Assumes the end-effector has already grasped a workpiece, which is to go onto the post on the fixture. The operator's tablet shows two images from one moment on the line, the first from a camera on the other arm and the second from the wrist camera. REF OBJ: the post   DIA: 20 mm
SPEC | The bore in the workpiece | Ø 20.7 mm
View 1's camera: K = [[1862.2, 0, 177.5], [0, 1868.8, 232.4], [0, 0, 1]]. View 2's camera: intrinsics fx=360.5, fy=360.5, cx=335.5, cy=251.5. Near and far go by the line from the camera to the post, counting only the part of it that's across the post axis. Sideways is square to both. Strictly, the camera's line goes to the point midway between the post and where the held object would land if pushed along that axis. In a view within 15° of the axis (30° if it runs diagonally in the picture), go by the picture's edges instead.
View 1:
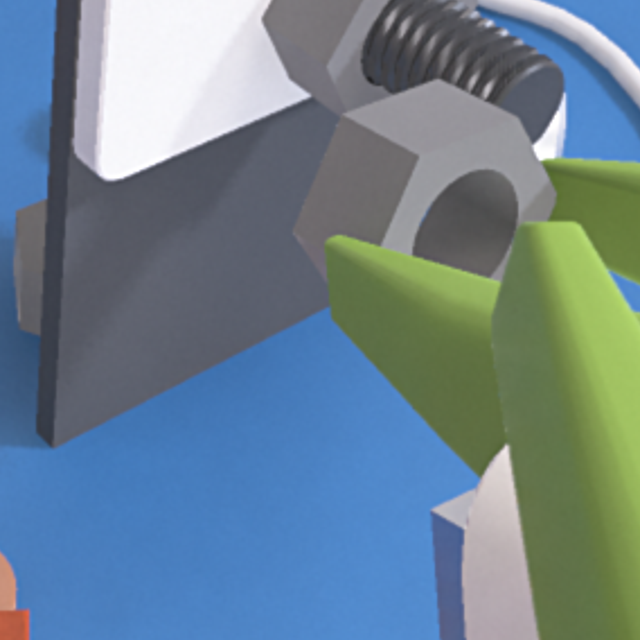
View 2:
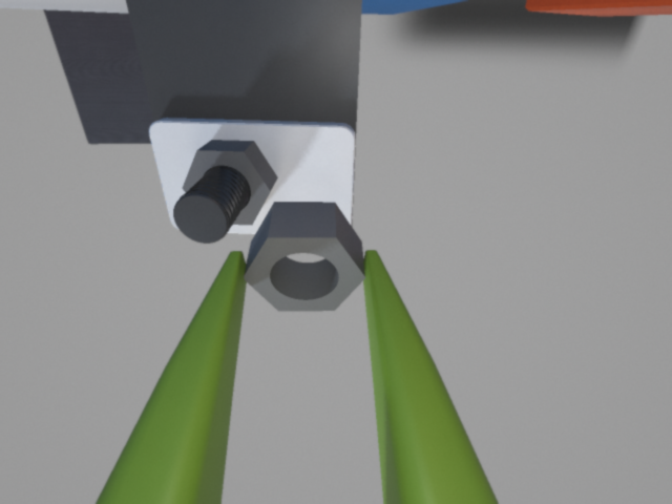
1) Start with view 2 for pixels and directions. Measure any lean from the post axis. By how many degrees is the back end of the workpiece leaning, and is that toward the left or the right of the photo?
10°, toward the right.
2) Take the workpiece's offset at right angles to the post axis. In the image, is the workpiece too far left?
No
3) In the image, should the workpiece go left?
Yes
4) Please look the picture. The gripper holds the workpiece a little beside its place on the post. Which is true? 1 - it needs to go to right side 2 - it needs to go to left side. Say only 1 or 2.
2
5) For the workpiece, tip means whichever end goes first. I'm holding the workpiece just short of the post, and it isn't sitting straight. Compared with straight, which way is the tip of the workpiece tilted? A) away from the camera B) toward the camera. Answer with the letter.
B
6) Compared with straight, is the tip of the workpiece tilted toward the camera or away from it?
The tip is tilted 8° toward the camera.
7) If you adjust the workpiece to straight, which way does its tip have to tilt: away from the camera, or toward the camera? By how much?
Away from the camera, 8 degrees
